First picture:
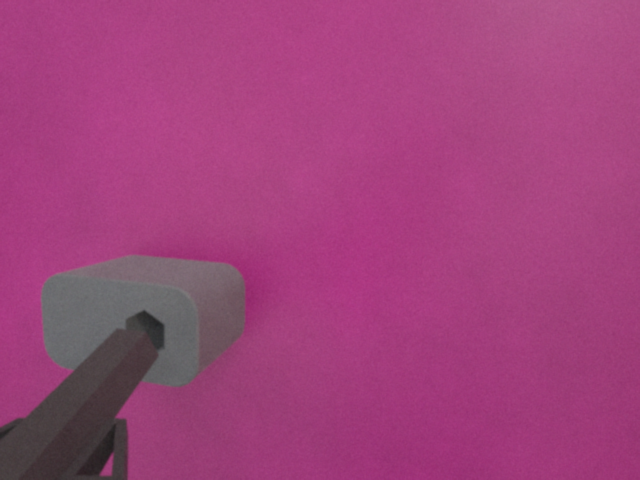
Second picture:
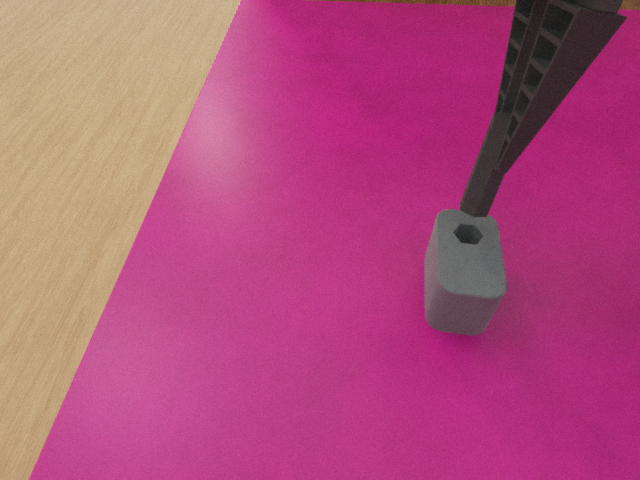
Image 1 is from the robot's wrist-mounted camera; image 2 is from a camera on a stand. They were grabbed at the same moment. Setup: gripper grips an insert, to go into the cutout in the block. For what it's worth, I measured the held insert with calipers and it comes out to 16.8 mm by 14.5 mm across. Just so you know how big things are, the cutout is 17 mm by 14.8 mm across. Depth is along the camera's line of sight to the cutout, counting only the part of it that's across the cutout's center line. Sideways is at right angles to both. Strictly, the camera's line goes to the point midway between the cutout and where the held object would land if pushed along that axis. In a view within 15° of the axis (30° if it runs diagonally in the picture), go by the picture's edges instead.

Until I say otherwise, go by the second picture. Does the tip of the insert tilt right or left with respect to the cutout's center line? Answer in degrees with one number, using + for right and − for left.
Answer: -1.2

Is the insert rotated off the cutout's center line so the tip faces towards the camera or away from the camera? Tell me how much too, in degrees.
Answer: towards, 15.1 degrees

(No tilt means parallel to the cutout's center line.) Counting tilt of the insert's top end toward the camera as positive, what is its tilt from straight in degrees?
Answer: -15.1°

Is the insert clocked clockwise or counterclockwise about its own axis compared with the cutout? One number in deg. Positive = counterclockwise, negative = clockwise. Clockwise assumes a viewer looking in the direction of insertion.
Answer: 23.4

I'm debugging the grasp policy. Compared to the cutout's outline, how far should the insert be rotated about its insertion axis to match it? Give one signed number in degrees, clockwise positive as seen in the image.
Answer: 23.4°

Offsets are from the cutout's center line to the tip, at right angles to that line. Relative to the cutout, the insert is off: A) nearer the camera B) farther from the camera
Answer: B

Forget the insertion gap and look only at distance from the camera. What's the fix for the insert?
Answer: Move it toward the camera.
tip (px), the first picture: (130, 352)
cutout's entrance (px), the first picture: (144, 334)
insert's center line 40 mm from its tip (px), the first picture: (42, 456)
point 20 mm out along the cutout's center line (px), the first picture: (99, 359)
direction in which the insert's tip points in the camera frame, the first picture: [-0.02, -0.25, 0.97]
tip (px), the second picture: (473, 209)
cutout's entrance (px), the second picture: (468, 234)
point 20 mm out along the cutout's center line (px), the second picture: (477, 208)
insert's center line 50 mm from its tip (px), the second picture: (507, 123)
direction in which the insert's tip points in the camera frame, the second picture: [-0.14, 0.80, 0.58]
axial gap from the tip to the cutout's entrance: 0.0139 m
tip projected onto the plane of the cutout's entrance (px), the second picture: (466, 227)
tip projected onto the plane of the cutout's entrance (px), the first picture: (159, 334)
